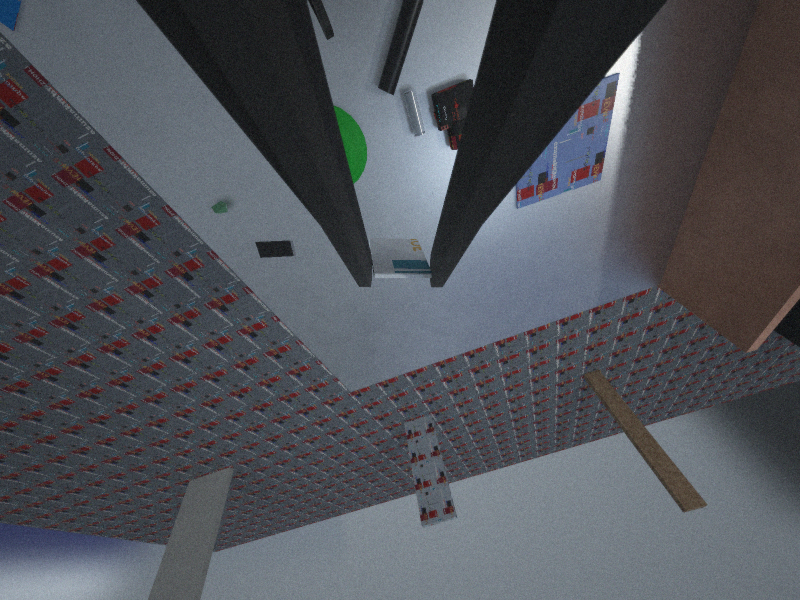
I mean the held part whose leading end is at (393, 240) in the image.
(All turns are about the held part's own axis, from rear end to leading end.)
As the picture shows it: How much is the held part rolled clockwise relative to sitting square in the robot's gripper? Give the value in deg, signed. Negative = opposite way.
6
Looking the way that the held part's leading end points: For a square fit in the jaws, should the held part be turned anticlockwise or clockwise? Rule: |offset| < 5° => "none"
Anticlockwise
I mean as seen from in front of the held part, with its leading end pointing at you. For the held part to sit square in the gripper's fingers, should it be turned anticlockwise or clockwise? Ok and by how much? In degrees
Clockwise, 6°
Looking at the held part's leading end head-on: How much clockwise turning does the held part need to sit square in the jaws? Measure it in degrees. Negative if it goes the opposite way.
6
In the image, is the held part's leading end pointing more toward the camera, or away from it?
Away
